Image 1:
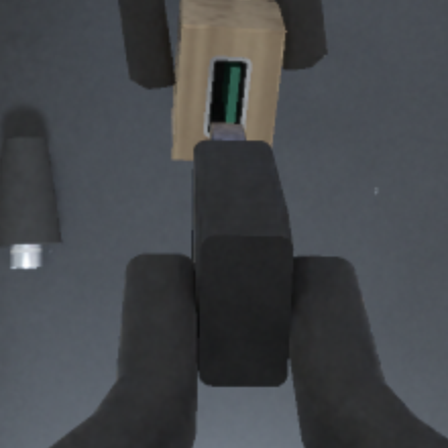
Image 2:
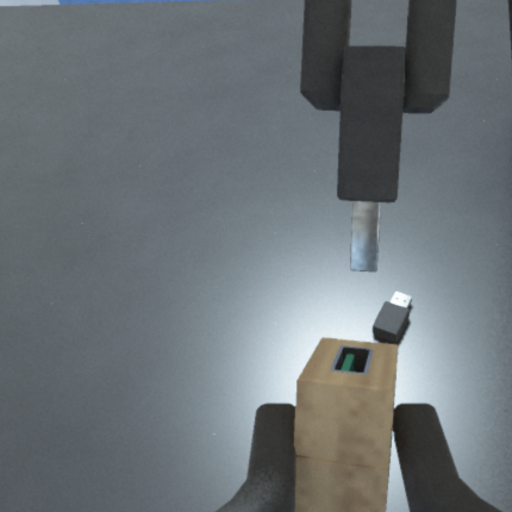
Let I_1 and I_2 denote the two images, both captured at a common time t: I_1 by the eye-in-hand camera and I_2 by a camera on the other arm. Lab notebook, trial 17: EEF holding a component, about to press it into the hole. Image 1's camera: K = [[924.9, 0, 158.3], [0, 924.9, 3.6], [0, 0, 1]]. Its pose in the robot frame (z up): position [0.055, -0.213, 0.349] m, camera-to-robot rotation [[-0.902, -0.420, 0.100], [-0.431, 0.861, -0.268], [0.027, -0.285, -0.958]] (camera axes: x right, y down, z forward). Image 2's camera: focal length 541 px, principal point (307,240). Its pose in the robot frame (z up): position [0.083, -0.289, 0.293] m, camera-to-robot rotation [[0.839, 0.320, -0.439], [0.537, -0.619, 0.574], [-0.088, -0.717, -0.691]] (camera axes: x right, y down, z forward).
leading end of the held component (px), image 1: (225,164)
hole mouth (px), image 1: (227,98)
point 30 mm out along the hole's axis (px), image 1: (238,209)
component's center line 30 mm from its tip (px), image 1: (241,286)
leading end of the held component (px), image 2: (364,262)
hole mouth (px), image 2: (352,359)
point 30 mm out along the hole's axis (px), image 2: (363,189)
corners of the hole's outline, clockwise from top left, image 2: (343,346), (369,349), (363,373), (333,370)
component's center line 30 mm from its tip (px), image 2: (373,83)
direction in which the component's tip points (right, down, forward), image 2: [-0.02, 0.97, 0.23]
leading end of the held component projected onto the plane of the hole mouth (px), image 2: (358,357)
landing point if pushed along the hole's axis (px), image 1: (220,106)
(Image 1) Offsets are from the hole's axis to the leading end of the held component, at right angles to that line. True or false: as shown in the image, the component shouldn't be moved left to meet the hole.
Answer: True
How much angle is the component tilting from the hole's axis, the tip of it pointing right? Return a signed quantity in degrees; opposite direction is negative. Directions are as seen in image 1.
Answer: -1
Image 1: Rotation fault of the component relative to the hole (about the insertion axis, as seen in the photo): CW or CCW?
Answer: CCW
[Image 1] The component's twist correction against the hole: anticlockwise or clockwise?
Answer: The twist correction is clockwise.
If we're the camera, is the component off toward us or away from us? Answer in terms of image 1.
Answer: away from us
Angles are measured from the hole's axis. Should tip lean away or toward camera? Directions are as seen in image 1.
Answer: toward
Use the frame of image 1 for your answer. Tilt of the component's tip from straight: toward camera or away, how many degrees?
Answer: Away, 6°
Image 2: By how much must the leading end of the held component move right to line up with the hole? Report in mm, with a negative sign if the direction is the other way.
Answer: -1.0
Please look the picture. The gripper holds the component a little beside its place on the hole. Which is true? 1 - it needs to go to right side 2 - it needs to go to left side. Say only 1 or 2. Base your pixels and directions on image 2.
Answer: 2
